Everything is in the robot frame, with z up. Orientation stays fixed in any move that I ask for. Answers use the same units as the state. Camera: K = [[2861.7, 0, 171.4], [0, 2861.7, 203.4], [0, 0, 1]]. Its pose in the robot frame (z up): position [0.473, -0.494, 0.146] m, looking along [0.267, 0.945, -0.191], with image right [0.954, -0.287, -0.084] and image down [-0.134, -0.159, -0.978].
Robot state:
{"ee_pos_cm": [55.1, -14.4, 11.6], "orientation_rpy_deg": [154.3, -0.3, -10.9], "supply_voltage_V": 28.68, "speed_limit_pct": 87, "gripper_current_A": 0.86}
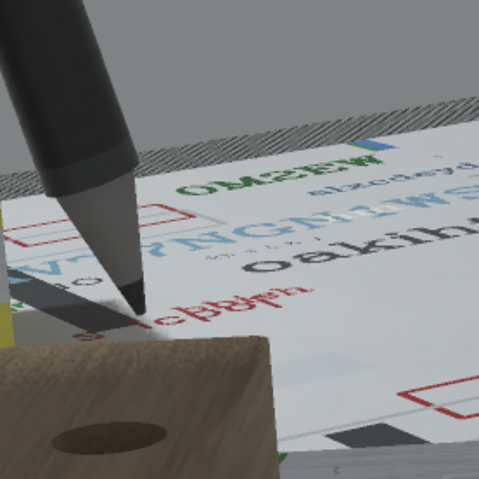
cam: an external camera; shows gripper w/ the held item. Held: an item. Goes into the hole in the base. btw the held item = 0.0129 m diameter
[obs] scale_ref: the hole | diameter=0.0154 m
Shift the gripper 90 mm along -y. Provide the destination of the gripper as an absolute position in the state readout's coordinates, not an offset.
[55.1, -23.4, 11.6]
